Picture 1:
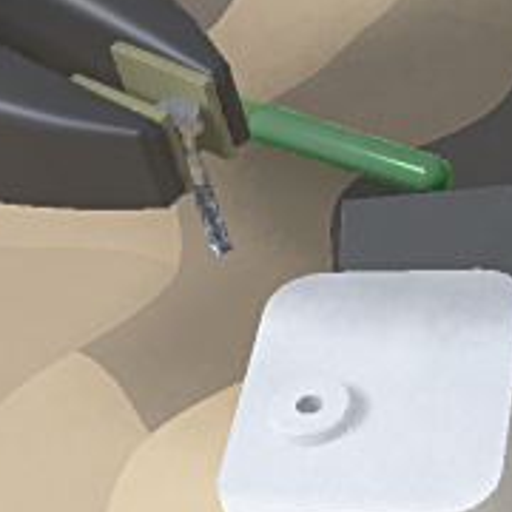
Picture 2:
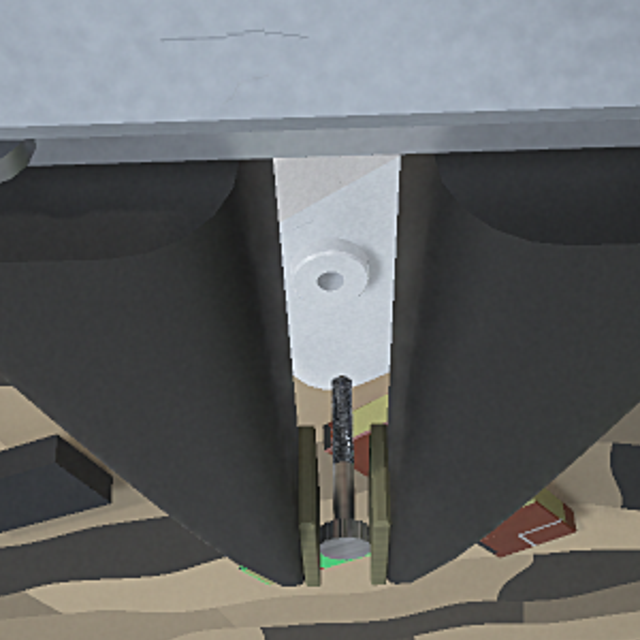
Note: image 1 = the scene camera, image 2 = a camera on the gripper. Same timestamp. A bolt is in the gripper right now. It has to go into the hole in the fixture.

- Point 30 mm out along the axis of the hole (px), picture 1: (267, 256)
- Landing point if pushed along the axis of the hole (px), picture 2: (330, 236)

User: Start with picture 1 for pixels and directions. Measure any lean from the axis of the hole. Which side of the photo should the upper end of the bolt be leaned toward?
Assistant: The right.

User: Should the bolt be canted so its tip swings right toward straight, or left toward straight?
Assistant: Left
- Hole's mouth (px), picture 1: (309, 404)
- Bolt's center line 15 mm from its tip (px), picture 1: (196, 172)

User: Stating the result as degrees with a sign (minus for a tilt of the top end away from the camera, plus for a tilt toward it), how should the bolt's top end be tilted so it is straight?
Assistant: -2°

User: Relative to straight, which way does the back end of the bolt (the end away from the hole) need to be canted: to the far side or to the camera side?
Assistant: Far side
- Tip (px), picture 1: (223, 250)

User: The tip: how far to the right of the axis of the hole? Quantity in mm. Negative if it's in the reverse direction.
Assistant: -5.9

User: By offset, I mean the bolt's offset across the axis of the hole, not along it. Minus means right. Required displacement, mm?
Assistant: -5.9 mm
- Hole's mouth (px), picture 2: (330, 281)

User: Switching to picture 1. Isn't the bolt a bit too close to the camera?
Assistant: No
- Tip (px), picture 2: (341, 381)
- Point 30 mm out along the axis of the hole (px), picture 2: (342, 437)
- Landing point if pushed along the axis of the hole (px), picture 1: (263, 382)
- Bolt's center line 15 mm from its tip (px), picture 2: (343, 474)

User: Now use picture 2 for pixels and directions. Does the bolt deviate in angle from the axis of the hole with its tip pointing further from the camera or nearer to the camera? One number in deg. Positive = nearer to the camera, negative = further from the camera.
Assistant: 1

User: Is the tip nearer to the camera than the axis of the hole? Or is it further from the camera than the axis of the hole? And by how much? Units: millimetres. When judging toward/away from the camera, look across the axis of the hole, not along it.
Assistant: 9.9 mm nearer
